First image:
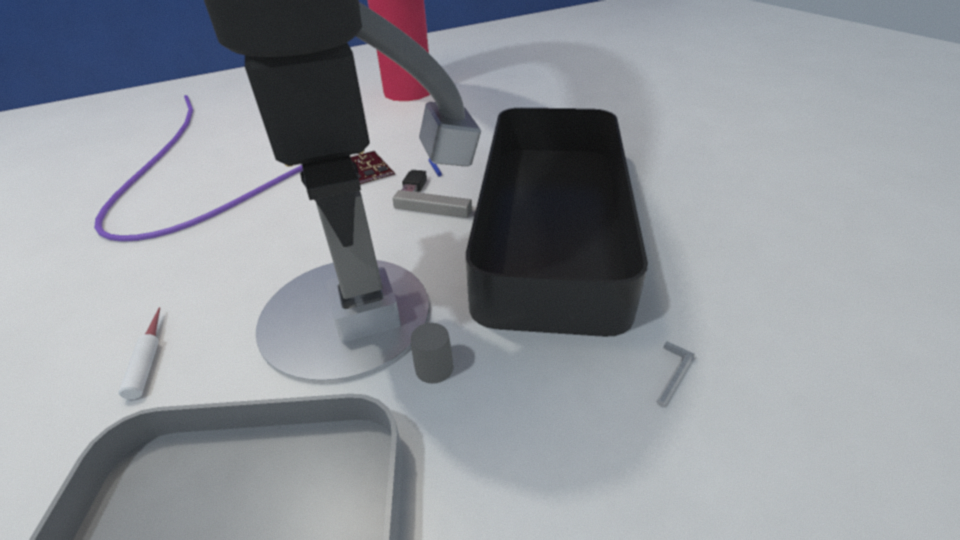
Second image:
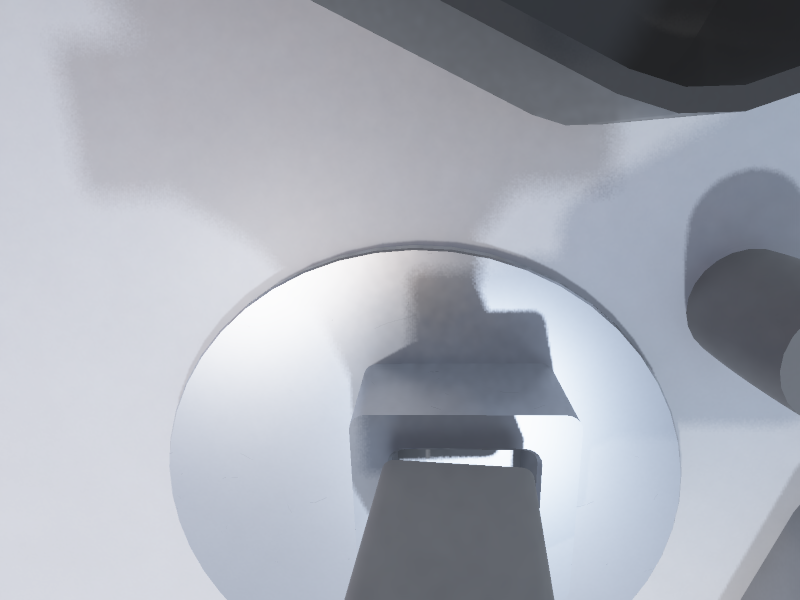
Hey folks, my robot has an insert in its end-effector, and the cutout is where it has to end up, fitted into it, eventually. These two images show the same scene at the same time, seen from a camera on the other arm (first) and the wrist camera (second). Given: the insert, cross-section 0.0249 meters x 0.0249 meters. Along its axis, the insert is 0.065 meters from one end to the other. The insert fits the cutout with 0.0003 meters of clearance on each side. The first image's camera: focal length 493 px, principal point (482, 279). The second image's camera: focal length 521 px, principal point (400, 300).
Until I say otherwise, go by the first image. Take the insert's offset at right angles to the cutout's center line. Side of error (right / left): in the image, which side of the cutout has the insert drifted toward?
Right

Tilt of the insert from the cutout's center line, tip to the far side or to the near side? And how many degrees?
Near side, 5.0°

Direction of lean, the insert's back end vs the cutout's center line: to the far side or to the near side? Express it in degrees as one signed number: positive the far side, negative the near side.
5.0

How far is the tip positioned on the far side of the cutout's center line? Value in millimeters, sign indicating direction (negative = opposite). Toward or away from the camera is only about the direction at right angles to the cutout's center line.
2

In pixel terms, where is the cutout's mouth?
(360, 291)

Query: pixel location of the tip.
(360, 283)

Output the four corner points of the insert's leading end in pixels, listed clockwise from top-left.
(338, 277), (376, 268), (383, 289), (343, 299)

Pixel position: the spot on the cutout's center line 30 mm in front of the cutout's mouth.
(350, 254)

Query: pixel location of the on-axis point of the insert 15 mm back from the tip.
(355, 264)

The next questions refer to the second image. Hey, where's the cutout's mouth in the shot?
(463, 513)

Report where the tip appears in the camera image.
(456, 526)

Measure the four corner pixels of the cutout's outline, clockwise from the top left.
(390, 451), (538, 452), (531, 571), (395, 568)

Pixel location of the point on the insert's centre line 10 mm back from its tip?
(453, 573)

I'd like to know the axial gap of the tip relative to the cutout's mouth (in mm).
5 mm

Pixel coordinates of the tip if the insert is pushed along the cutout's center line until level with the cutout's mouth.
(455, 506)

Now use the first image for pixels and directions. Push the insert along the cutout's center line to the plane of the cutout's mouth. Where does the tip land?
(362, 289)
